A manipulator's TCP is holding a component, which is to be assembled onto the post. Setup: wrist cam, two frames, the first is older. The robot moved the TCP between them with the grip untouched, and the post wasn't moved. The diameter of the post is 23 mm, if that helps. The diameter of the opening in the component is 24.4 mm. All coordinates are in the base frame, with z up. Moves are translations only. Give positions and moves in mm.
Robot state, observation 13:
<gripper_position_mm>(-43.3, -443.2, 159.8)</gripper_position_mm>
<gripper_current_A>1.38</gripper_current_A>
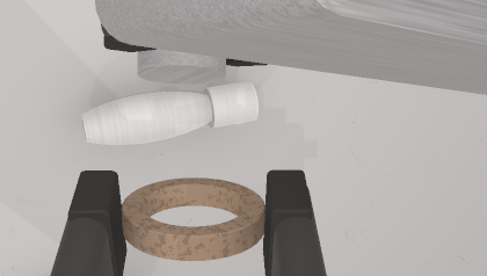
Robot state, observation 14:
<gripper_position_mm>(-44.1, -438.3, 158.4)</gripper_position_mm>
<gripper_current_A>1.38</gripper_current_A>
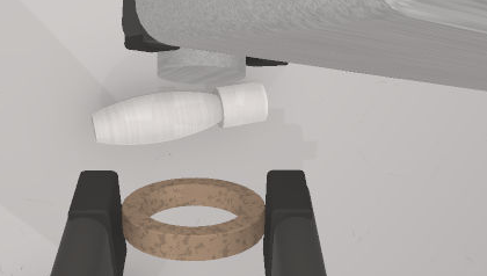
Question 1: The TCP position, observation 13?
(-43.3, -443.2, 159.8)
